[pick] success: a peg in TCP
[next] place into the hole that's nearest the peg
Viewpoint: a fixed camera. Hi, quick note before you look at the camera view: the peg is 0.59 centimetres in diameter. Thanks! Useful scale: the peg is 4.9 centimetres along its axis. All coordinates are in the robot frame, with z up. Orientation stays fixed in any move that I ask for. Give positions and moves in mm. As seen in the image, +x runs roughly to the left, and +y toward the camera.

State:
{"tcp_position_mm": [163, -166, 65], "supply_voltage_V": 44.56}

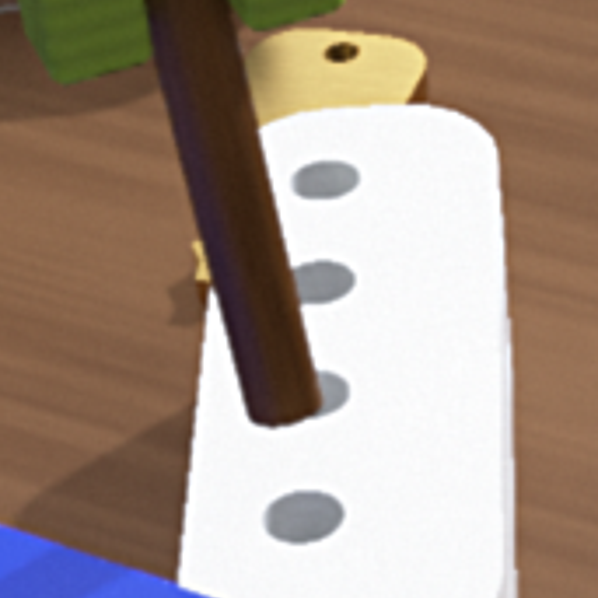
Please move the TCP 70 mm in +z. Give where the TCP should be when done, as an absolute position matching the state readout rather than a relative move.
[163, -166, 135]
